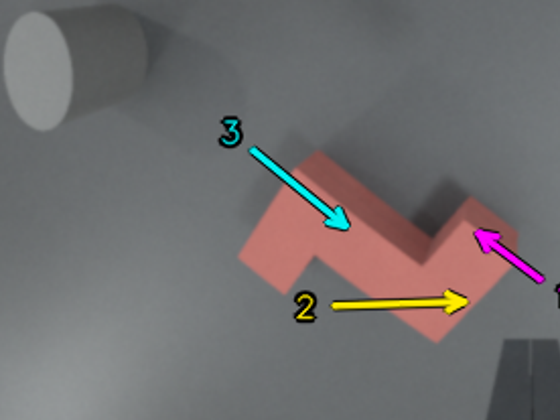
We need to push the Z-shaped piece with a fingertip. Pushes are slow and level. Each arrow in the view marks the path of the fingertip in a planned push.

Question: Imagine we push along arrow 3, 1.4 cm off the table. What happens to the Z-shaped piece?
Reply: It slides along with almost no turn.
